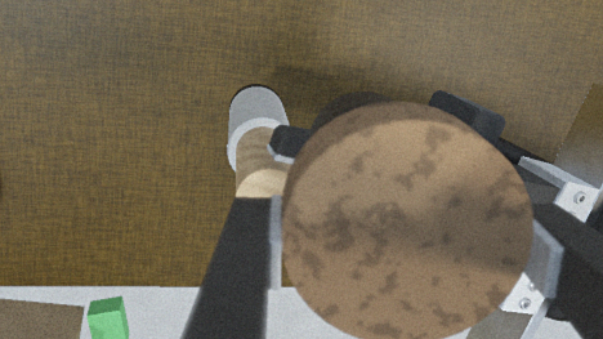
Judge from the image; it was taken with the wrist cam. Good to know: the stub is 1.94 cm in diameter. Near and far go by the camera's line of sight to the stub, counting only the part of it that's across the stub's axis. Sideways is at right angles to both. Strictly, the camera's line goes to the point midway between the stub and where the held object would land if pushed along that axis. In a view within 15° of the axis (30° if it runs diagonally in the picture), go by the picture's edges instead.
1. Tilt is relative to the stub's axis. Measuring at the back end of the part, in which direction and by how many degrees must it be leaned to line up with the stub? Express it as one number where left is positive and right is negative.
-4.8°

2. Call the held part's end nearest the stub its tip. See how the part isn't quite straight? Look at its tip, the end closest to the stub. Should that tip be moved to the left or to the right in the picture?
Left

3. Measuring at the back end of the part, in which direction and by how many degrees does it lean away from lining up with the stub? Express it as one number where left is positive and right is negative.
+4.8°

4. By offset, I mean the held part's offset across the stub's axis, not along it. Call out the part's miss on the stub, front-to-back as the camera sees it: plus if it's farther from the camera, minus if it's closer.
-9.4 mm

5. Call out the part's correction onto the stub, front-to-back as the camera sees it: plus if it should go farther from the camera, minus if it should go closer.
+9.4 mm

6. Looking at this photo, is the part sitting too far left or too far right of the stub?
It's sitting too far right.
